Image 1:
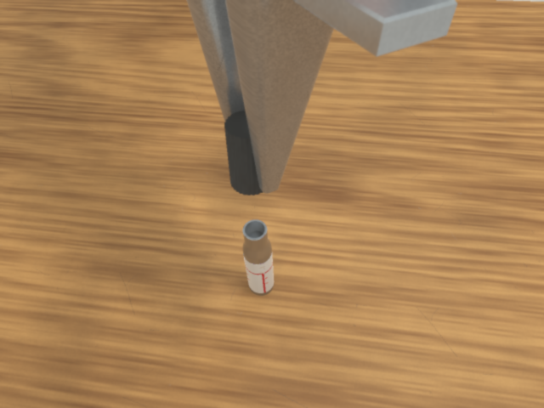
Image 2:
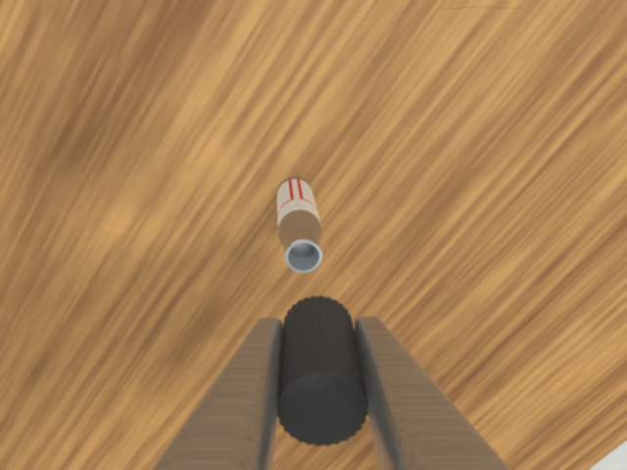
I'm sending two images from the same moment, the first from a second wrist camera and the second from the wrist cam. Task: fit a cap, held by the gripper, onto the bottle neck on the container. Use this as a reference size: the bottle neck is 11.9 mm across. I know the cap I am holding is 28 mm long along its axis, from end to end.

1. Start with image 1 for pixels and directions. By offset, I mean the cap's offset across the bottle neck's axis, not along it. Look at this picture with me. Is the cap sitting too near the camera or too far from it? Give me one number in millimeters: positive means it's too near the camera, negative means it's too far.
+1 mm
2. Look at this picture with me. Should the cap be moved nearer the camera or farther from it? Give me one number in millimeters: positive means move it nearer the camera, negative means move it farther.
-1 mm
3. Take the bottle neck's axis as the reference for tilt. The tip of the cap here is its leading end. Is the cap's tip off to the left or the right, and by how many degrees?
The left, 2.6°
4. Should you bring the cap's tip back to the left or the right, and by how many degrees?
The right, 2.6°
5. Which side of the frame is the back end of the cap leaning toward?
Right
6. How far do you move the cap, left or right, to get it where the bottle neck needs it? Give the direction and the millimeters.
1 mm left
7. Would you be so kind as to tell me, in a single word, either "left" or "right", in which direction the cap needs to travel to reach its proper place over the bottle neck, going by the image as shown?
left
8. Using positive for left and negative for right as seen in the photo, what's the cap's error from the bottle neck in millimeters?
-1 mm
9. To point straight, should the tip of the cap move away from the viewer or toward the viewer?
away
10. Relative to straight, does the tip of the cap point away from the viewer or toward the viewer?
toward
